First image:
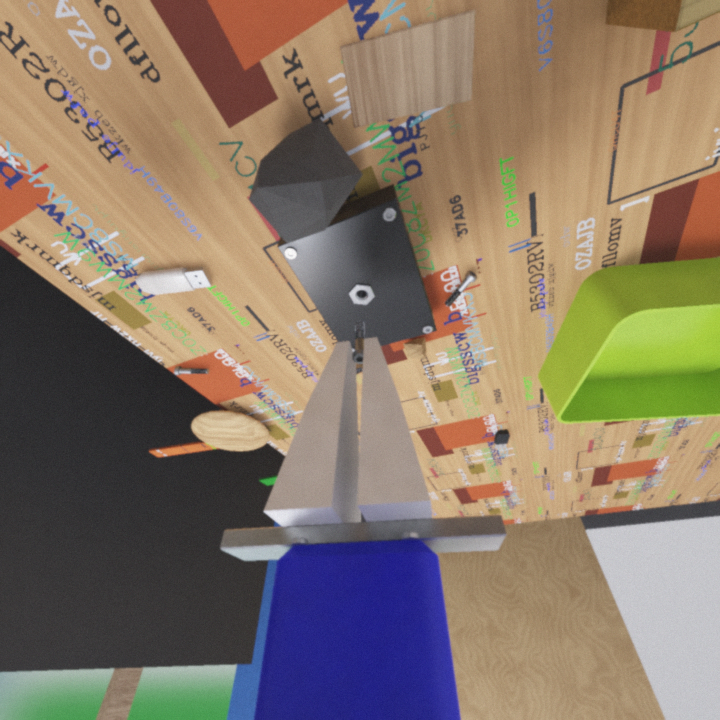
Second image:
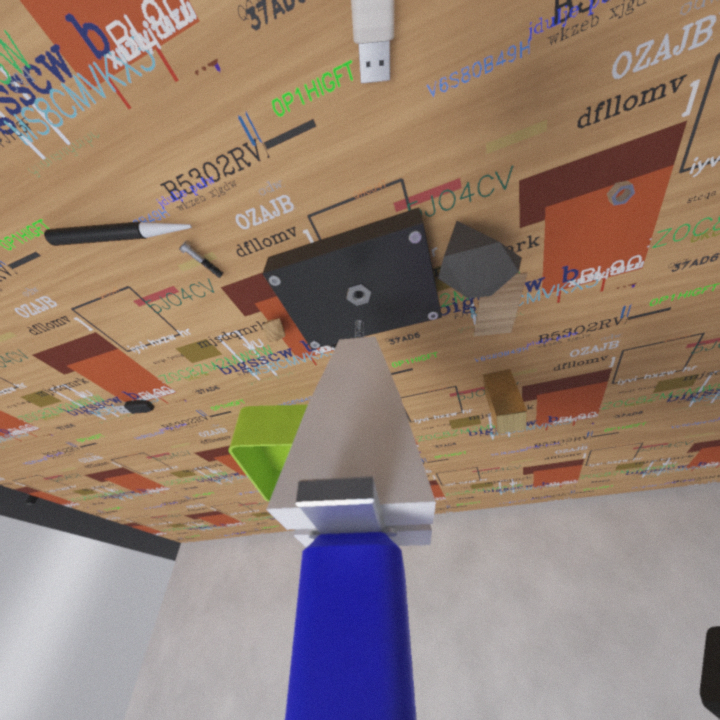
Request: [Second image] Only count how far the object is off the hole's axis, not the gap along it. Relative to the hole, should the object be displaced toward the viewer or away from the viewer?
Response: Away from the viewer
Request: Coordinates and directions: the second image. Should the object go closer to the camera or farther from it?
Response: Farther
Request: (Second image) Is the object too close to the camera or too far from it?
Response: Too close
